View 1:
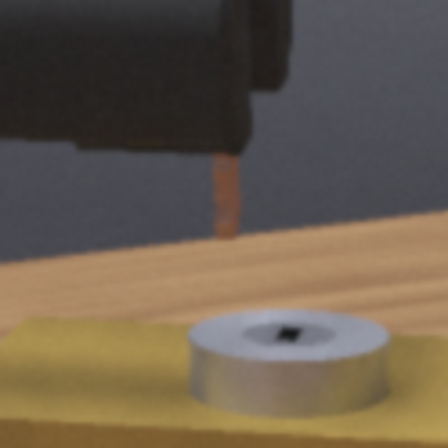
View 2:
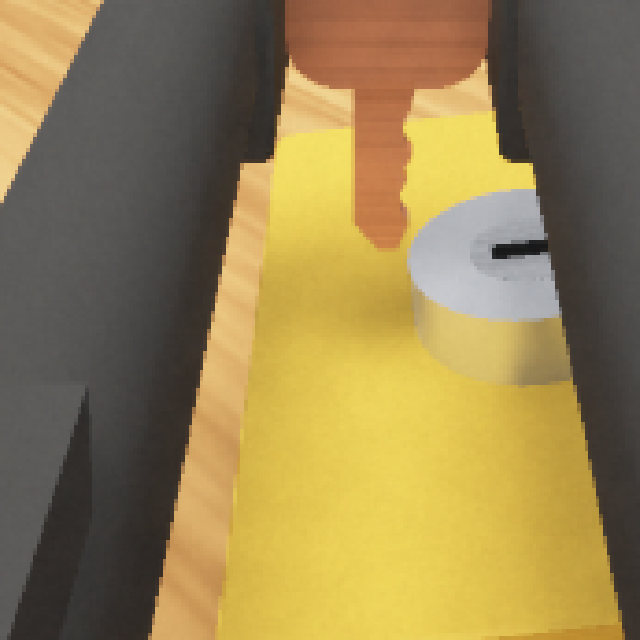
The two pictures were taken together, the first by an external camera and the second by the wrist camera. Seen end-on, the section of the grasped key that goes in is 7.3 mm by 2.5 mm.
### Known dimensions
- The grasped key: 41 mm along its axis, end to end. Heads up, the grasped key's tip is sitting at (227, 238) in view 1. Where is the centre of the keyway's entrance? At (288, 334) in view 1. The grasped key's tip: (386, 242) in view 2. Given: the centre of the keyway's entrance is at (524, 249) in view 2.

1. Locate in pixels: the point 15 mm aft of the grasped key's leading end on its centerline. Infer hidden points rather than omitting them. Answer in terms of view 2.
(386, 116)
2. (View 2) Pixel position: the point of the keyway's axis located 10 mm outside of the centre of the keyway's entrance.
(515, 172)
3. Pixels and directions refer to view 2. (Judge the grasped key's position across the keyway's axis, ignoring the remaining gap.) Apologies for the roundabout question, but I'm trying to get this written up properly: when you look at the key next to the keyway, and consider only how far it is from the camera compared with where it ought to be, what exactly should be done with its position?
Move it farther from the camera
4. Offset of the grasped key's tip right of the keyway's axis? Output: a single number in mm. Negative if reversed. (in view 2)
-15.7
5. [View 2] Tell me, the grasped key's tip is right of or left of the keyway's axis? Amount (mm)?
15.7 mm left
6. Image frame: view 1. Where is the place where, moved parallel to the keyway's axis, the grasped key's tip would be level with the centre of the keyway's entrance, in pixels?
(227, 303)
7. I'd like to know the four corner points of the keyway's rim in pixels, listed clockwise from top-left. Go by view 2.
(490, 245), (554, 238), (558, 252), (492, 260)
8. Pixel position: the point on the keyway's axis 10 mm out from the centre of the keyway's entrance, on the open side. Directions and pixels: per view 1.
(289, 264)
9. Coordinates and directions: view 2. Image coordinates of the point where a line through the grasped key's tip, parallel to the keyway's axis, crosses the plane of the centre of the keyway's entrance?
(397, 322)
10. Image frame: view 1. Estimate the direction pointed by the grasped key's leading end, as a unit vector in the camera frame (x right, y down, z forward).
[0.04, 0.97, 0.25]
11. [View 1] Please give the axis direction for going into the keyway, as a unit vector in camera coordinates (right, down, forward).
[0.01, 0.99, 0.14]
